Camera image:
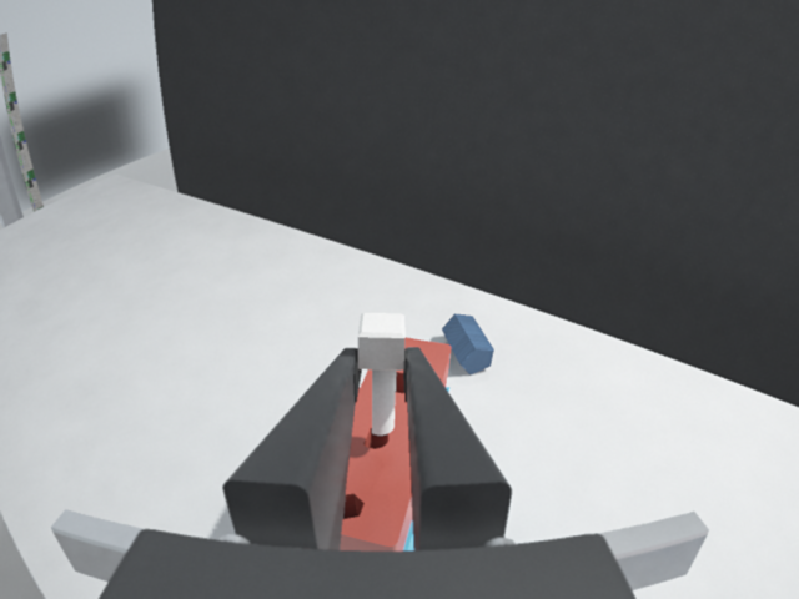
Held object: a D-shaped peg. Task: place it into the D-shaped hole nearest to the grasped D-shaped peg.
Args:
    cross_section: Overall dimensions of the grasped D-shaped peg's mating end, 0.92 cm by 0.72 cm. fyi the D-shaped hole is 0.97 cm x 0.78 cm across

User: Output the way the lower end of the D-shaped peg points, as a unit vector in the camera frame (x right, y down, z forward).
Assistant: [-0.04, 0.89, 0.45]
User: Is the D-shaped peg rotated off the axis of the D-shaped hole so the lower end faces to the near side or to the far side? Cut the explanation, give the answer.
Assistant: near side
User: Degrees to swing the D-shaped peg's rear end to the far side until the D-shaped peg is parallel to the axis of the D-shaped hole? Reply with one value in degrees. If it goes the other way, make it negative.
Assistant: -9
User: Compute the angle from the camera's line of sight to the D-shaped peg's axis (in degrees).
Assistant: 47 degrees
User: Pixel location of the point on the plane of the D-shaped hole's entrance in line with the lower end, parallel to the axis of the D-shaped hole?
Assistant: (380, 444)
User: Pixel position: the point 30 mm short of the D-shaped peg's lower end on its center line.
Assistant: (381, 351)
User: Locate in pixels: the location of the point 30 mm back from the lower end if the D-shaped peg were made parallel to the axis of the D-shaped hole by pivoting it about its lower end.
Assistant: (378, 360)
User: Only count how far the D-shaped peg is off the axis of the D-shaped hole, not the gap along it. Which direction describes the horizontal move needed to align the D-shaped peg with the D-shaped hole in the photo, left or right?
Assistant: Left
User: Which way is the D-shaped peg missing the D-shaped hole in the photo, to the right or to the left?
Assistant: It's missing it to the right.
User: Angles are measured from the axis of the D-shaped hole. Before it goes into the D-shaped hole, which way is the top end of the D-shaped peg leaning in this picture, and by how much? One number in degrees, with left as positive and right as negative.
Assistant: -2°
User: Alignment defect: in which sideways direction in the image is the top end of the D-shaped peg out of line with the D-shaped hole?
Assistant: Right
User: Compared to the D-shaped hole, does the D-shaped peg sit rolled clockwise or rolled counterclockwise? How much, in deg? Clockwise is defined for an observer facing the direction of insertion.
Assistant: counterclockwise, 15 degrees
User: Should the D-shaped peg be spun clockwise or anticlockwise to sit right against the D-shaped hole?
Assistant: clockwise
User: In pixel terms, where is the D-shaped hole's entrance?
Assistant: (374, 437)
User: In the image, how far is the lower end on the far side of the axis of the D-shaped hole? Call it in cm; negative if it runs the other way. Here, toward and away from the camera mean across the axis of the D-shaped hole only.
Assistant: -0.3
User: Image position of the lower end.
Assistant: (380, 425)
